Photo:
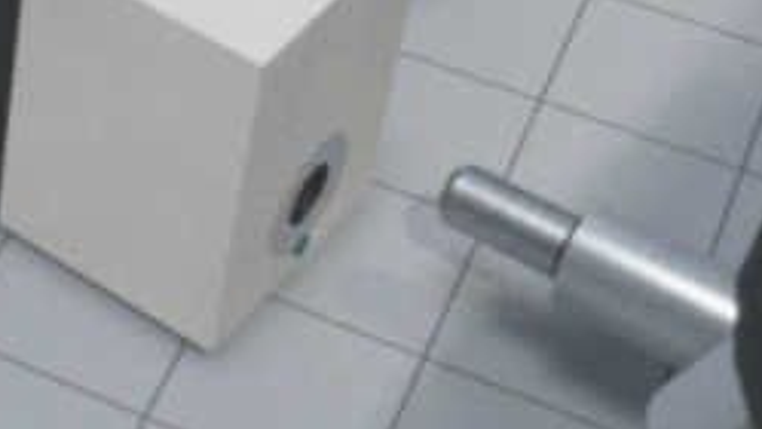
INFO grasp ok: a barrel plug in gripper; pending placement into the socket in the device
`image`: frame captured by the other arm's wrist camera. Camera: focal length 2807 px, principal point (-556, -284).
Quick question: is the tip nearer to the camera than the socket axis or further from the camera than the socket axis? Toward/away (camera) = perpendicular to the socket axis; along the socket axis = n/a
Further

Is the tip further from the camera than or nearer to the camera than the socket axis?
Further

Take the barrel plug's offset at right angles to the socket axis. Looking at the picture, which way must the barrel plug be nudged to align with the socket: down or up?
Down

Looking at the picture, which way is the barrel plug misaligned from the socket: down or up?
Up

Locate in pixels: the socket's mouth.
(308, 194)

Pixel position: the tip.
(449, 189)

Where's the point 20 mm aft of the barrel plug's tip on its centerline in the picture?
(689, 309)

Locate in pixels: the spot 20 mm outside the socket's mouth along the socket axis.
(536, 321)

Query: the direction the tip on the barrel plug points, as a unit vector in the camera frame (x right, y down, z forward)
[-0.72, -0.37, 0.59]

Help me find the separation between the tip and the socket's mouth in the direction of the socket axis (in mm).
8 mm

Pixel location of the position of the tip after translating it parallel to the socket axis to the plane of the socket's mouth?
(358, 139)

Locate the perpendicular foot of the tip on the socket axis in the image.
(400, 245)

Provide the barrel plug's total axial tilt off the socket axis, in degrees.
2 degrees
